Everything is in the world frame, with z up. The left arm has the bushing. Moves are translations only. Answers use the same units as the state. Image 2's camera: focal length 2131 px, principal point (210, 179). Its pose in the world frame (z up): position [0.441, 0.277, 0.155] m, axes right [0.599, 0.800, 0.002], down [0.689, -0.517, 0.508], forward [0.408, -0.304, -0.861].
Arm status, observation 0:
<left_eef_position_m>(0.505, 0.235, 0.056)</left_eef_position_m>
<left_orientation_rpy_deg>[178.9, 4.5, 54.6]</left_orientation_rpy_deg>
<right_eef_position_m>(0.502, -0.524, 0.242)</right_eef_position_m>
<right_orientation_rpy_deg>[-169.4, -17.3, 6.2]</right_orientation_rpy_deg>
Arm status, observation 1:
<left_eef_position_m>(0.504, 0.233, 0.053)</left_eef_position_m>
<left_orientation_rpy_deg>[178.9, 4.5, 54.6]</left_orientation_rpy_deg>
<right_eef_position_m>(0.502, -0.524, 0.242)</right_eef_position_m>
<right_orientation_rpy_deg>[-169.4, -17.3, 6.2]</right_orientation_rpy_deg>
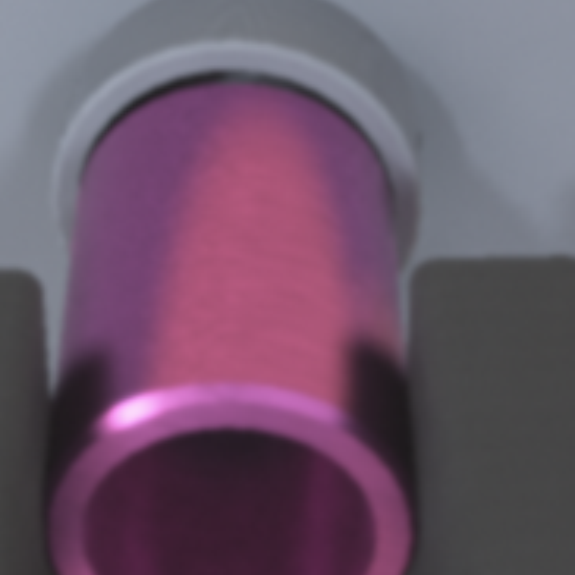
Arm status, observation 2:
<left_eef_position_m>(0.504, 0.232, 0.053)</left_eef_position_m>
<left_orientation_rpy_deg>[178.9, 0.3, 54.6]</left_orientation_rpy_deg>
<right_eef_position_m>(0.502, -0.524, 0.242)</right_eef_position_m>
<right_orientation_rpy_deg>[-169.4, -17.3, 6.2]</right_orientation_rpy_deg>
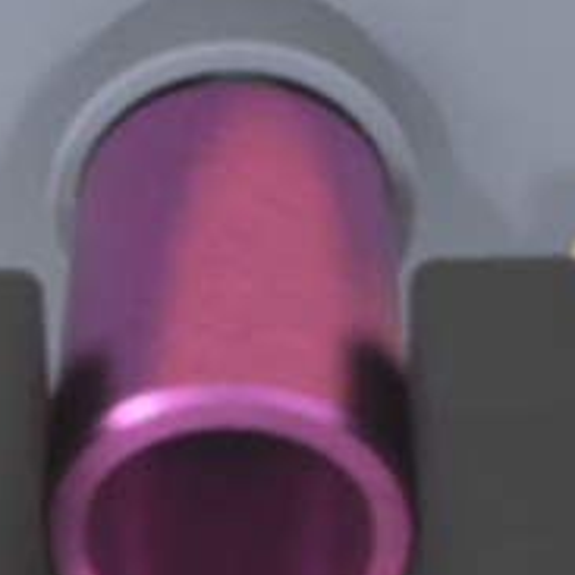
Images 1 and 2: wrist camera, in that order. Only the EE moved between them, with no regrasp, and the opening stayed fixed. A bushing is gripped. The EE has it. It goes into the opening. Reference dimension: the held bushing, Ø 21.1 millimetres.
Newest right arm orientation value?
[-169.4, -17.3, 6.2]

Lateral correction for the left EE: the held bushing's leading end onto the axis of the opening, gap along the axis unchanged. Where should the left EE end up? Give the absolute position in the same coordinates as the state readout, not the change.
(0.504, 0.232, 0.053)

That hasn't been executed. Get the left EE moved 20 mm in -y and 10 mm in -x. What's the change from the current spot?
(-0.010, -0.020, 0.000)
